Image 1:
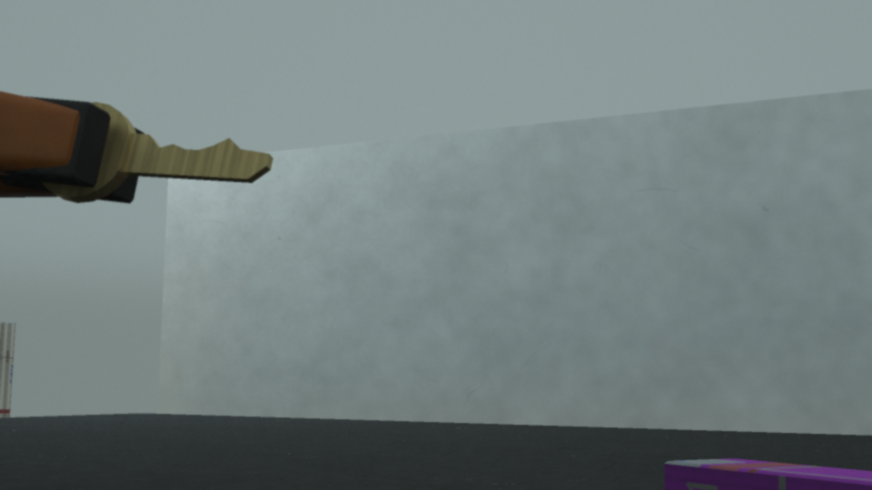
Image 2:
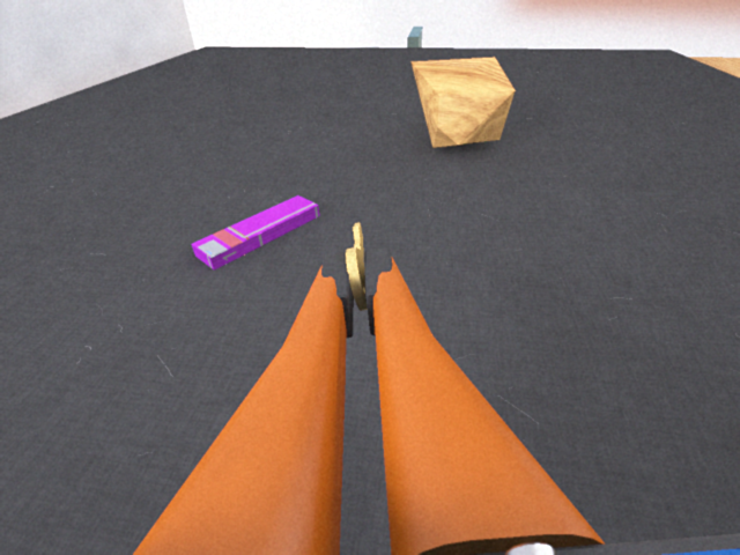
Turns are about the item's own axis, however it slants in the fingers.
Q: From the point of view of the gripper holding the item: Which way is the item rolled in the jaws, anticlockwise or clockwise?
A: Anticlockwise
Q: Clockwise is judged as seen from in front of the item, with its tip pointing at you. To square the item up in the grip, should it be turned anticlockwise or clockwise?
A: Anticlockwise
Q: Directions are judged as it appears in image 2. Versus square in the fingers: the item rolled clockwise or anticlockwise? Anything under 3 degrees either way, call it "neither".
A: Anticlockwise
